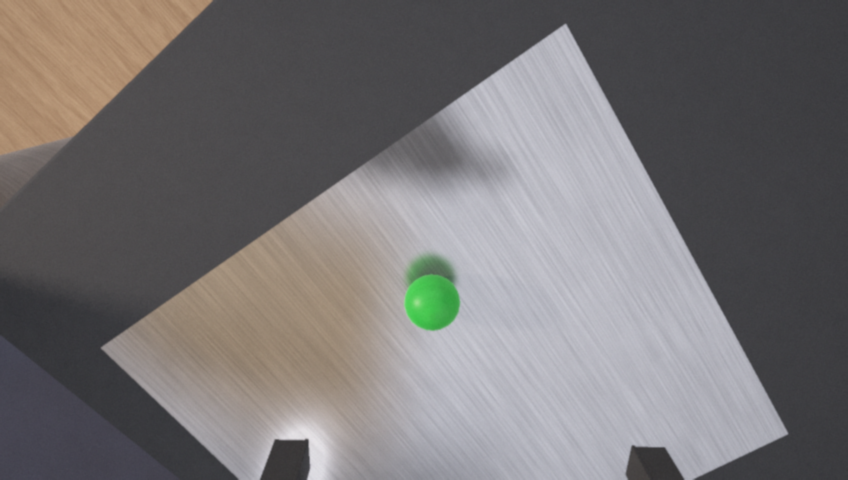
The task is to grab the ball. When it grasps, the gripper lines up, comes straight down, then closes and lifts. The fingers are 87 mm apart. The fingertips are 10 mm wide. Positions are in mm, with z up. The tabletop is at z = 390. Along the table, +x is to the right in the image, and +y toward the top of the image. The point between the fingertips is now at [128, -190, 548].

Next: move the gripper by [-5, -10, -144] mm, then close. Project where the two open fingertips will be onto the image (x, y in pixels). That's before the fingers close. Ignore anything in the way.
[355, 271] and [516, 275]

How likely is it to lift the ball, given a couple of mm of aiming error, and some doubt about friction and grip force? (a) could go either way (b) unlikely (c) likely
b
